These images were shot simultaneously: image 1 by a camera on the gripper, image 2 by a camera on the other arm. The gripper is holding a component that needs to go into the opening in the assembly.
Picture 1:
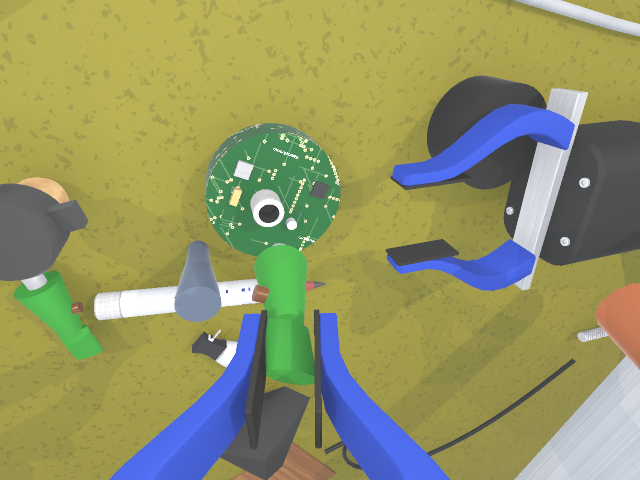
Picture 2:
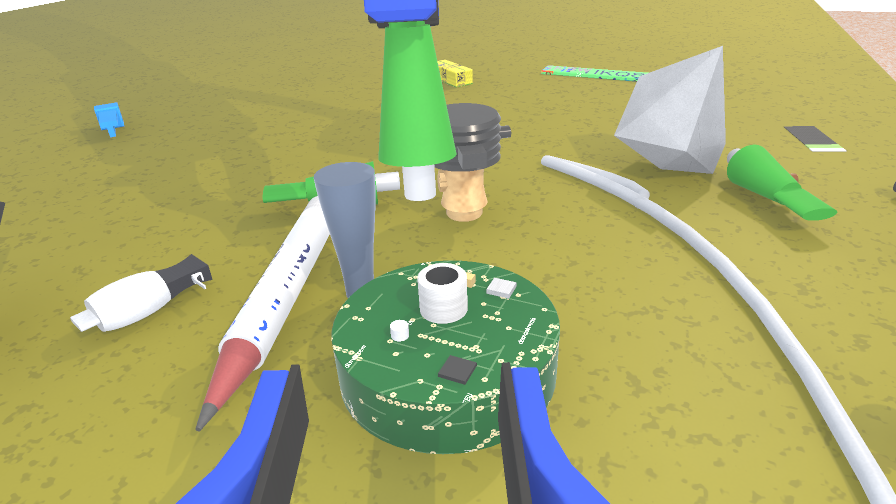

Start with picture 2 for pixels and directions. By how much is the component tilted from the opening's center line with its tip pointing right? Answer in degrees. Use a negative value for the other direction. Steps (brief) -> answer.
Tip at (420, 195)
30 mm back along its center line: (412, 90)
If it were straight, that would be at (413, 93)
The difference has a component of 1.0 px left
At about 3.76 px/mm, that's 1.0 / 3.76 = 0.3 mm
Its back end leans asin(0.3 / 30) = 1° that way, so its tip points right
Final answer: 1
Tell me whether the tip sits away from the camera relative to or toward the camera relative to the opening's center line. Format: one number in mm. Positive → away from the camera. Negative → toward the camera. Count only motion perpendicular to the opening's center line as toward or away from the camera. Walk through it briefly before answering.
Picture 2: tip at (420, 195), opening at (442, 275)
Picture 1: tip at (279, 251), opening at (269, 213)
Let g be the gap along the axis, d the offset away from picture 2's camera, and s the offset to the right in picture 2
s ≈ -5.0 mm
In picture 2 it looks 23.3 mm out along the axis: 0.83 g + 0.55 d + 0.01 s = 23.3
In picture 1 it looks -1.4 mm across the axis (right is positive): -0.98 d + 0.18 s = -1.4
Solving: g = 27.8 mm, d = 0.5 mm
Final answer: 0.5
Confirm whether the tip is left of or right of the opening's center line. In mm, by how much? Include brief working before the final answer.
Tip at (420, 195), opening at (442, 275)
Gap along the axis ≈ 27.7 mm
Pushed straight in, it lands at (426, 275)
Its miss has a component of 16.0 px left
Scale that way ≈ 3.19 px/mm
Offset = 16.0 / 3.19 = 5.0 mm
Final answer: Left, 5.0 mm
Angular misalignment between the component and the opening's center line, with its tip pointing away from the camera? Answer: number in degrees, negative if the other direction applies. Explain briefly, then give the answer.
If it were straight, the component would be seen about 64° from end-on
It's seen about 71° from end-on
Its back end leans 71 - 64 = 7° away from the camera, so its tip points toward the camera
Final answer: -7
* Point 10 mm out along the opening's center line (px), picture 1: (272, 223)
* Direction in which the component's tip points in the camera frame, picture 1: [-0.15, -0.52, 0.84]
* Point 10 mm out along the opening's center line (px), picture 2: (440, 248)
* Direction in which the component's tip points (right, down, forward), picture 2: [0.05, 0.91, 0.41]
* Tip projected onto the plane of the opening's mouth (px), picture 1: (269, 222)
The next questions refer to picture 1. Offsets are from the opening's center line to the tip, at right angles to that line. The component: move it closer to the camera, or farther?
Closer
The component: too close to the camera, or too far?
Too far
